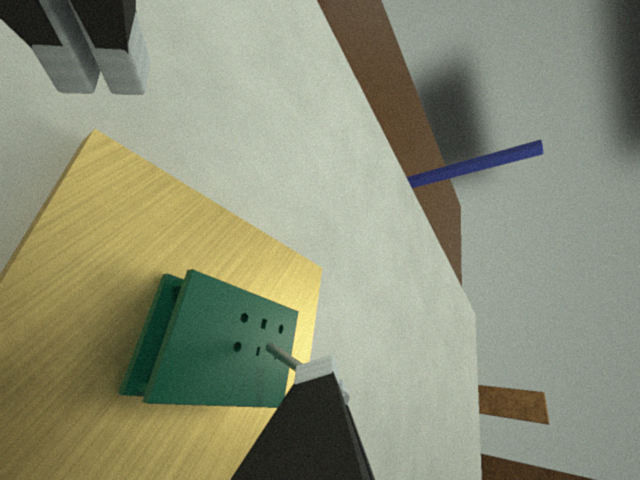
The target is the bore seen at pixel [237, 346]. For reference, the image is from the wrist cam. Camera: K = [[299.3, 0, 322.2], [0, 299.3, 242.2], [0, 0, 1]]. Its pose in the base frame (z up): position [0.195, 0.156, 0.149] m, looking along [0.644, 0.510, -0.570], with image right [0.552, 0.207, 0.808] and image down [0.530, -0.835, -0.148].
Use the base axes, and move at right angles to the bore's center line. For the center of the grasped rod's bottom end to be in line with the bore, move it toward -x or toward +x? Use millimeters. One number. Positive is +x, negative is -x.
-10.0

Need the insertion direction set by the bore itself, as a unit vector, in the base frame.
[0.00, 0.00, -1.00]

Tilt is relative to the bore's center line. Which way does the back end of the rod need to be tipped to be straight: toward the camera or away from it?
The back end needs to be tipped away from the camera.

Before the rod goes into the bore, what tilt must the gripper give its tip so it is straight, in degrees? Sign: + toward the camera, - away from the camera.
+14°

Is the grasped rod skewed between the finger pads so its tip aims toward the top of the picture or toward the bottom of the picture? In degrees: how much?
up, 2°

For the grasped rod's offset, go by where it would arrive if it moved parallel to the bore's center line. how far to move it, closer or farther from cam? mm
closer, 10.6 mm

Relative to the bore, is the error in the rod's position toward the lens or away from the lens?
Away from the lens

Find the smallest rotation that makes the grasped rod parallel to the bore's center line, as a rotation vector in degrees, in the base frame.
[-19, 9, 0]

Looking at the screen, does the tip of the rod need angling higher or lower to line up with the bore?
Lower

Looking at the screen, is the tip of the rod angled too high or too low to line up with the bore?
Too high

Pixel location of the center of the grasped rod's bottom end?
(269, 346)

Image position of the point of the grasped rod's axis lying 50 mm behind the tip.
(342, 397)

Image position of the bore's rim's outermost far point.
(241, 347)

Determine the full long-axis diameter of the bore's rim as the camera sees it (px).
11 px

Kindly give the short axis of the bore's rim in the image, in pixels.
8 px

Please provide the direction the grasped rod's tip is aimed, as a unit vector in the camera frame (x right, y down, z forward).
[-0.60, -0.04, 0.80]

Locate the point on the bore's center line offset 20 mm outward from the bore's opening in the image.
(269, 349)

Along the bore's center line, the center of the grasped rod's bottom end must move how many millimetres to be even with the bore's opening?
8.6 mm

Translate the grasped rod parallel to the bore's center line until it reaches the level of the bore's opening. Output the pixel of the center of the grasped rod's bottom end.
(256, 345)
